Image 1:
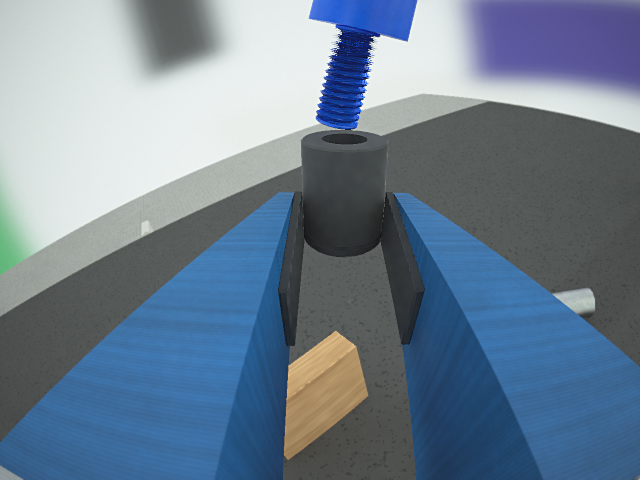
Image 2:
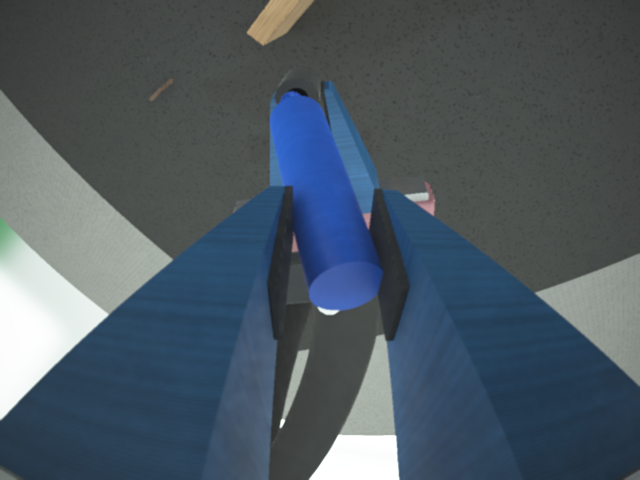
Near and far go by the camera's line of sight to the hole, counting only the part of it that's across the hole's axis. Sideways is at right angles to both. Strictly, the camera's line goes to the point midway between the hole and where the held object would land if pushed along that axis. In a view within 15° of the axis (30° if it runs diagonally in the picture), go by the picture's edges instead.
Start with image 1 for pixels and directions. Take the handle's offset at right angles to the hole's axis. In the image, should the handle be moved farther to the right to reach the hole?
Yes

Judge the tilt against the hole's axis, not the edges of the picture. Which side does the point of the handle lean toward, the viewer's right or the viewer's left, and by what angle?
The viewer's left, 12.0°

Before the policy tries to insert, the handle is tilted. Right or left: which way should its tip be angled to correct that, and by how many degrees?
Right, 12.0 degrees

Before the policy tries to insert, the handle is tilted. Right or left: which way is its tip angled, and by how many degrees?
Left, 12.0 degrees

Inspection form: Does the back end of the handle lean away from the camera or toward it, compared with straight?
The back end leans 4.5° toward the camera.
